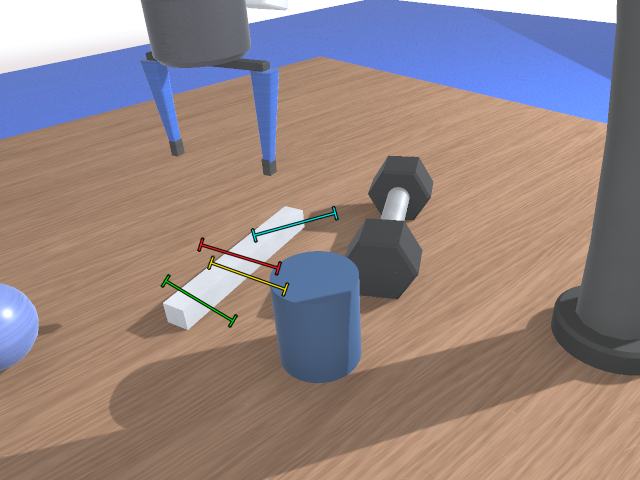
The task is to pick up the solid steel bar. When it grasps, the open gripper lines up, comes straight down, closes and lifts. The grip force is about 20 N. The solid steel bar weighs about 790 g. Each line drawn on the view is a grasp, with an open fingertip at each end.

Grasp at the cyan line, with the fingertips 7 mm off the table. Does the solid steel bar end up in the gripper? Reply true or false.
false
